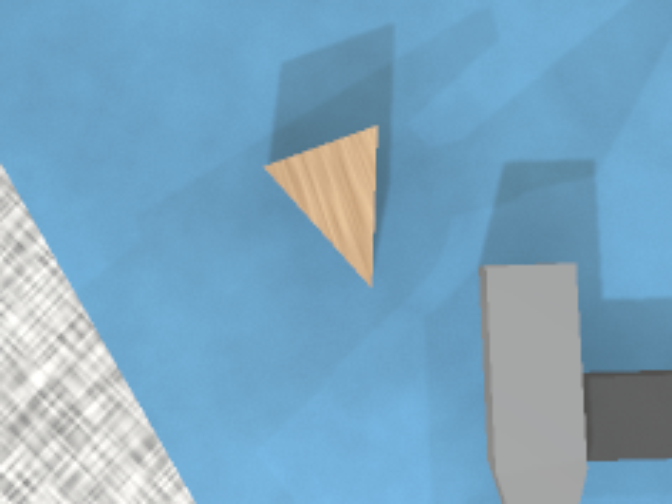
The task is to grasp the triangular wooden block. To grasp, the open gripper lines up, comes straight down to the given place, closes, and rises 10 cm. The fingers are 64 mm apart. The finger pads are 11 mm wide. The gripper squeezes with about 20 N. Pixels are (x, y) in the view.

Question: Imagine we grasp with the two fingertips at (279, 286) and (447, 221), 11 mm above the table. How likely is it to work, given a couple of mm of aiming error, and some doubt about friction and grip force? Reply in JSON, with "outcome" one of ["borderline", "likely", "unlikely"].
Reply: {"outcome": "likely"}
